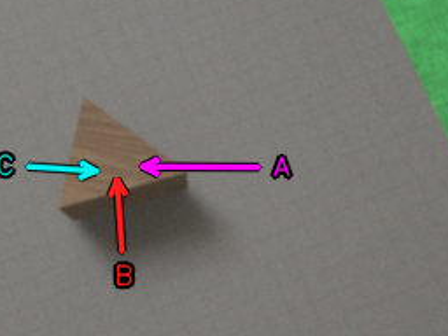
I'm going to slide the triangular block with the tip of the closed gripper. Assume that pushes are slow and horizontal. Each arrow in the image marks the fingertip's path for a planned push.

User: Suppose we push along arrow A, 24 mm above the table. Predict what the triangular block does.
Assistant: It slides, and turns clockwise by about 25° (seen from above).
